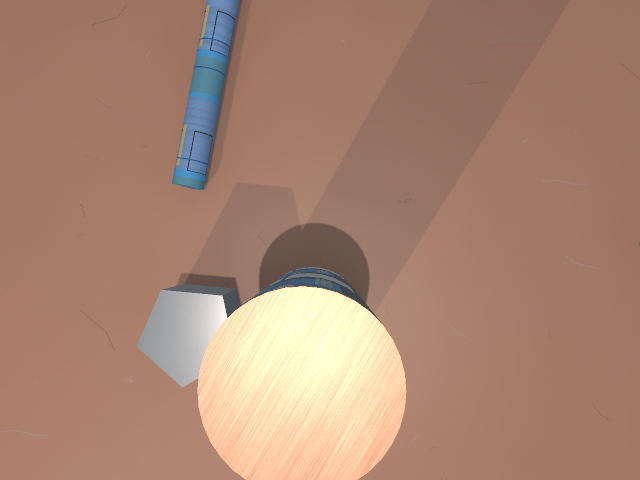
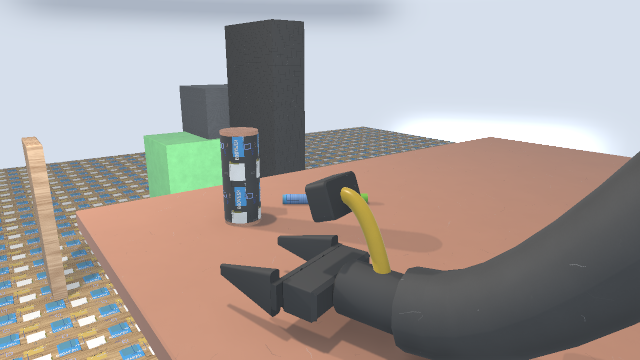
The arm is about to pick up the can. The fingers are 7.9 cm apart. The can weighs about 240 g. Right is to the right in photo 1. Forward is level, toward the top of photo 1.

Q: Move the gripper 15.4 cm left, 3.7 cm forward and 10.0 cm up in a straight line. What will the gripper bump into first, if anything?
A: Nothing
